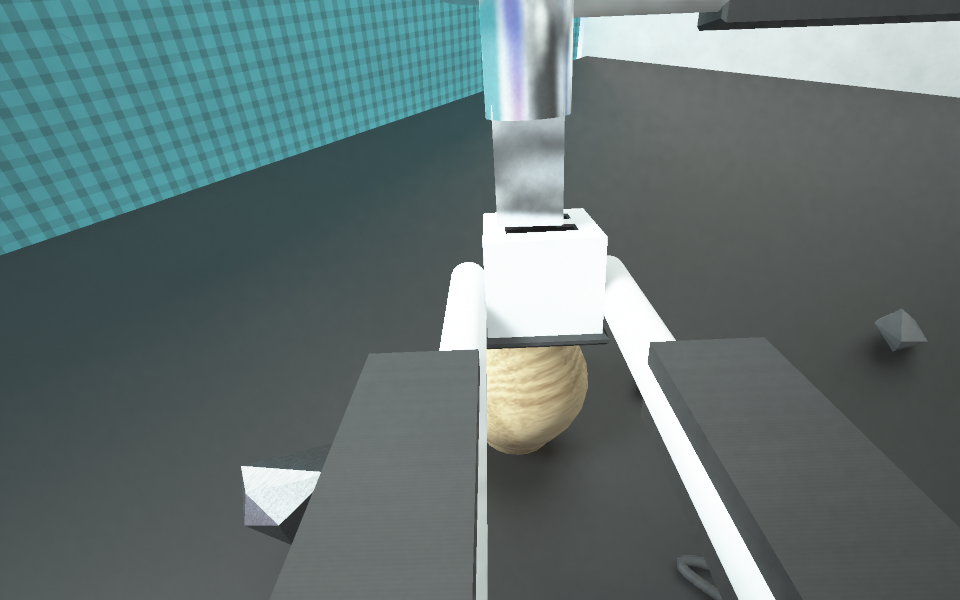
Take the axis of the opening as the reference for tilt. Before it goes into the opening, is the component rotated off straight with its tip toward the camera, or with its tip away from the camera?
It's rotated with its tip away from the camera.
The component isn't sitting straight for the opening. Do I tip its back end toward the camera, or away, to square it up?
Away
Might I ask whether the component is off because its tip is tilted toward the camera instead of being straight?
No
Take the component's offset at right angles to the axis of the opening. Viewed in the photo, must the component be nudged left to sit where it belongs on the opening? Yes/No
No
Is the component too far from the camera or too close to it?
Too close to the camera, by 2.1 mm.
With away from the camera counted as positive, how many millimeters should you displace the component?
2.1 mm
